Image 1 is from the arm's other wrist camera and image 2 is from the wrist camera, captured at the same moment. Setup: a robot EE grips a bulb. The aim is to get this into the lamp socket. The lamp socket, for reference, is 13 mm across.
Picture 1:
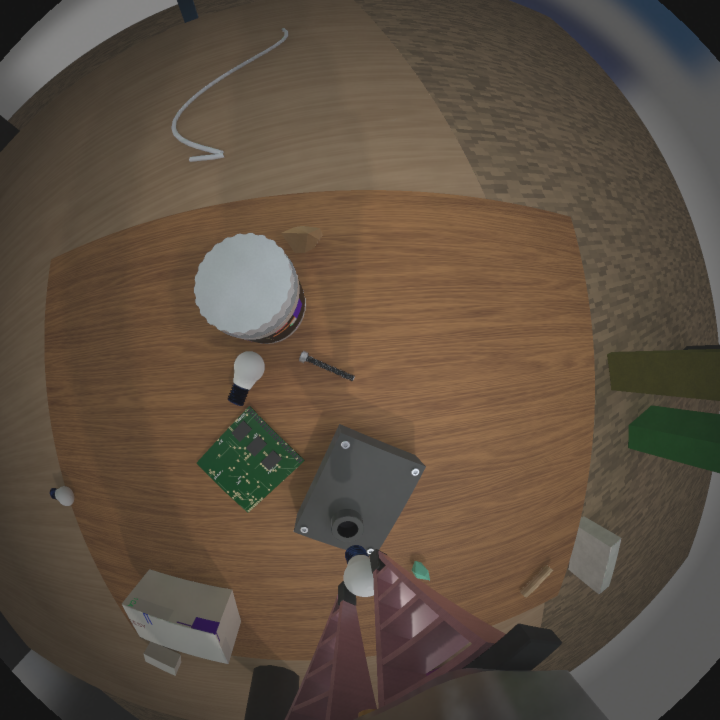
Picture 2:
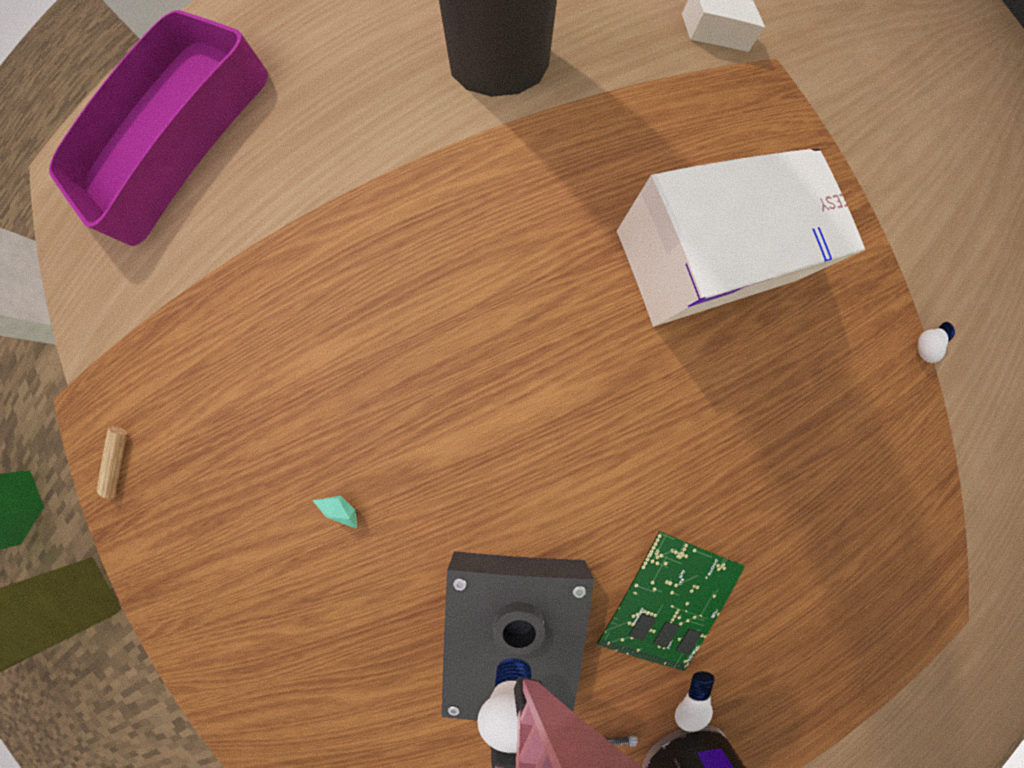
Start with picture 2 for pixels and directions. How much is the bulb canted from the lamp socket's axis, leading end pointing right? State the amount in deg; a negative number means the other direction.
+3
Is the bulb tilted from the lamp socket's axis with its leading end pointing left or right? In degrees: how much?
Right, 3 deg
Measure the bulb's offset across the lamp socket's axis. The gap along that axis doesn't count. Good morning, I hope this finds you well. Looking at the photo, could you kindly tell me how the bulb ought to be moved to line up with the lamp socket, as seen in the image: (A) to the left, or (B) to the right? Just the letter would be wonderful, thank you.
B
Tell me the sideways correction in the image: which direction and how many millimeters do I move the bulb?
Right, 2.3 mm
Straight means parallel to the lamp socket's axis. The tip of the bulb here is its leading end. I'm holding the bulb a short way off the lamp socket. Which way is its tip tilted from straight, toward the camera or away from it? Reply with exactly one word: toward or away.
toward
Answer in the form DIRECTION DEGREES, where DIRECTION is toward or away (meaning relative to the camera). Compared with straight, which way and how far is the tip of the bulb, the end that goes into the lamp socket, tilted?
toward 9
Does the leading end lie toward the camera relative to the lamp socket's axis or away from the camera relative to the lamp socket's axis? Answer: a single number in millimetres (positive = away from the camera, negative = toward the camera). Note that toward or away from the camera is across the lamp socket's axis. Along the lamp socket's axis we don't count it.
+0.6
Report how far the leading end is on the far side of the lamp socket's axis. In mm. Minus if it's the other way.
+0.6
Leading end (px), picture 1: x=355, y=553
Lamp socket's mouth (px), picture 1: x=347, y=529
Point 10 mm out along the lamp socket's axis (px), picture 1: x=348, y=538
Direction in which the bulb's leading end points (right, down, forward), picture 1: [-0.19, 0.14, 0.97]
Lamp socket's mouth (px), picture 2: x=519, y=634
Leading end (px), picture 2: x=514, y=669
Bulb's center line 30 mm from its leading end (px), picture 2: x=510, y=734
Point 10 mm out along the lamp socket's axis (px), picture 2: x=519, y=646
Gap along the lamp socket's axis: 25.1 mm
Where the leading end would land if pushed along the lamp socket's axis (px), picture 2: x=513, y=635
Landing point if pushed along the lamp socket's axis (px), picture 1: x=351, y=529
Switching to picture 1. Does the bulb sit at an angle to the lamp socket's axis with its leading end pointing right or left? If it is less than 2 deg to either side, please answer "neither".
Left
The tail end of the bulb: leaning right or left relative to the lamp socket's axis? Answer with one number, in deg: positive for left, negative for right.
-6
